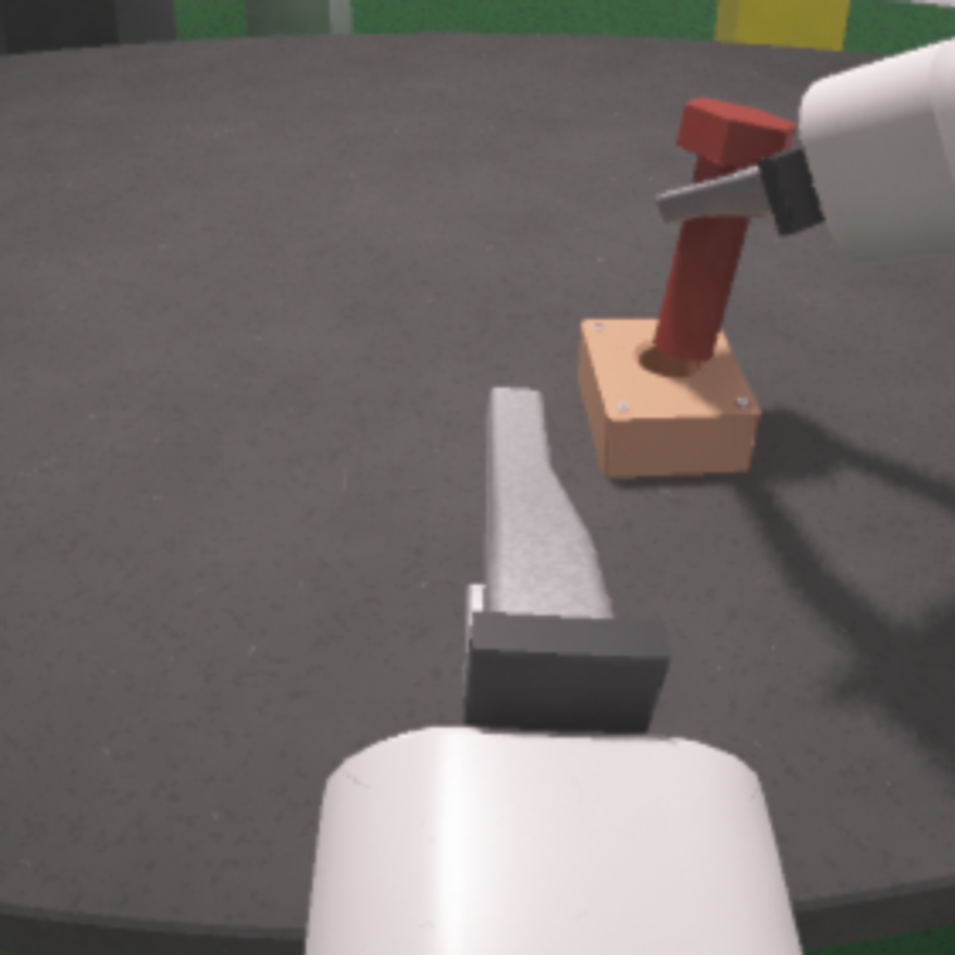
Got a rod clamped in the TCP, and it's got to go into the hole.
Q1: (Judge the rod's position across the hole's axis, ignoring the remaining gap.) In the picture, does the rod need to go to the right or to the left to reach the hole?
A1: It needs to go to the left.
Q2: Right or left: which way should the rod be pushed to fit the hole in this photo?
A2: It should be pushed to the left.
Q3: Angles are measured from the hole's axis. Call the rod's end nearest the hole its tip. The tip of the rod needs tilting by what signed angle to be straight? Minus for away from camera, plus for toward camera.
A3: -9°
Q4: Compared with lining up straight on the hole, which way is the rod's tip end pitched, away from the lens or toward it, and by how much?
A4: Toward the lens, 9°
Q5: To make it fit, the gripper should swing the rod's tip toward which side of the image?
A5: Right
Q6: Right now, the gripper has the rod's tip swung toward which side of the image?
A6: Left
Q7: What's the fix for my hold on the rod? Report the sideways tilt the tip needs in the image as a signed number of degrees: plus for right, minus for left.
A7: 6°
